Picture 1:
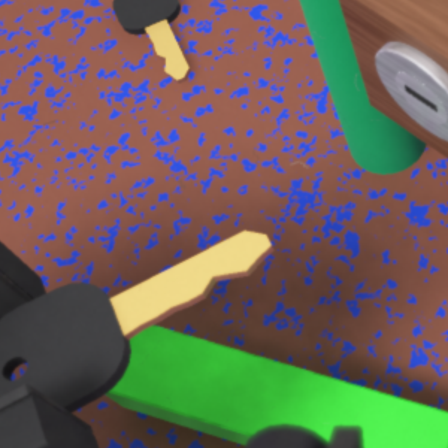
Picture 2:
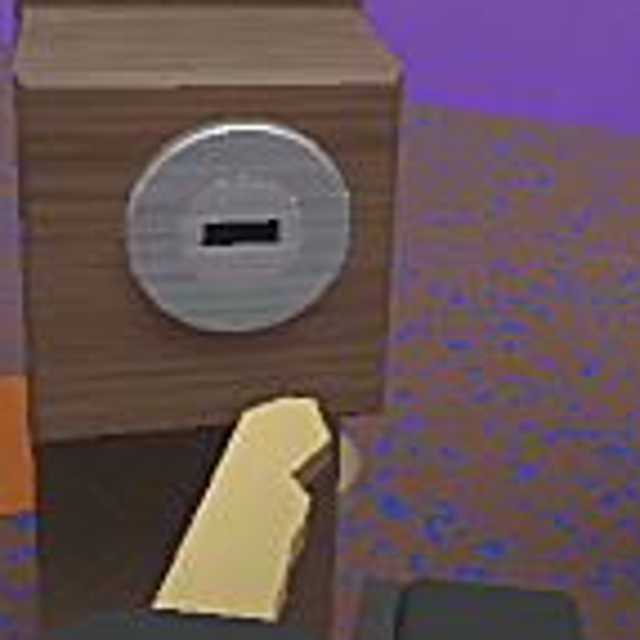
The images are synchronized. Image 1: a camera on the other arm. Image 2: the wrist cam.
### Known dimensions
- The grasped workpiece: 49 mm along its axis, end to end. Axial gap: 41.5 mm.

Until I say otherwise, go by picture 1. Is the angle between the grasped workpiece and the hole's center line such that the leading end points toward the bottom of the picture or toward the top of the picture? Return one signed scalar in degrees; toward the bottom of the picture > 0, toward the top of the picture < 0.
+18
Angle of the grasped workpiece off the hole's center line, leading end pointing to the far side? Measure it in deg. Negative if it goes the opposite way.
-9
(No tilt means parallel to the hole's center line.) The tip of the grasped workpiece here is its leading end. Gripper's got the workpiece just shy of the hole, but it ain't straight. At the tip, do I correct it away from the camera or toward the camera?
Away
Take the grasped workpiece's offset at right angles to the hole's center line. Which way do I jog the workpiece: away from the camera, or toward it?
away
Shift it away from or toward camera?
Away
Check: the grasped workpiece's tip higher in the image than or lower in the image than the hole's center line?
Higher
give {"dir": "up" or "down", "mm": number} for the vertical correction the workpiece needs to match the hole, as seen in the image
{"dir": "down", "mm": 1}
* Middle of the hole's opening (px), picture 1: (421, 98)
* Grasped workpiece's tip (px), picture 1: (270, 242)
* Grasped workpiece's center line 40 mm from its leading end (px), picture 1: (49, 356)
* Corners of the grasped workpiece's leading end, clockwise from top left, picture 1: (266, 234), (268, 240), (274, 250), (271, 245)
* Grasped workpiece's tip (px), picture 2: (300, 410)
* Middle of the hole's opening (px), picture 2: (241, 233)
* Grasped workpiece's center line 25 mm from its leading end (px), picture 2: (225, 604)
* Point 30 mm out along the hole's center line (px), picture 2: (279, 362)
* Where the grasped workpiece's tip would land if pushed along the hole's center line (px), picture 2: (242, 218)
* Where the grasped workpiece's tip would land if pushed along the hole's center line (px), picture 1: (420, 93)
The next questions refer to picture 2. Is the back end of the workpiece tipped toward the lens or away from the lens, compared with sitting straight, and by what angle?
Toward the lens, 7°
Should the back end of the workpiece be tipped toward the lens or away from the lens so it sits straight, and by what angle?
Away from the lens, 7°
